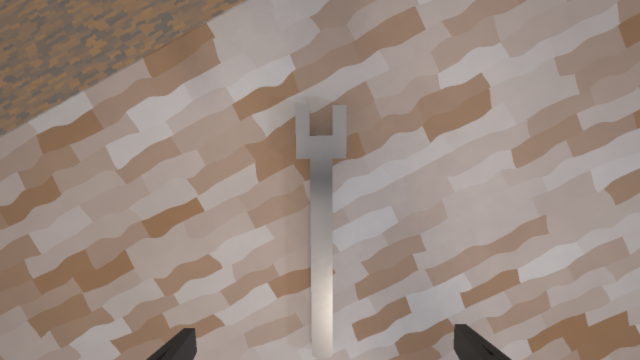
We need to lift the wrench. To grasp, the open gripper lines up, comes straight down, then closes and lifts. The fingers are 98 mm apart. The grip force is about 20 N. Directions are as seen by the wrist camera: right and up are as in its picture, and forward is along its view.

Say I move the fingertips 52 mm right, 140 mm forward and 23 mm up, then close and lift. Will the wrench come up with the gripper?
No

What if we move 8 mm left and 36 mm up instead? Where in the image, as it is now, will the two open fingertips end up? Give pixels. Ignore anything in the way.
[175, 245] and [432, 241]

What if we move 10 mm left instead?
[170, 339] and [428, 336]

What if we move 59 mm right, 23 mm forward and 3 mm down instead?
[345, 321] and [564, 318]
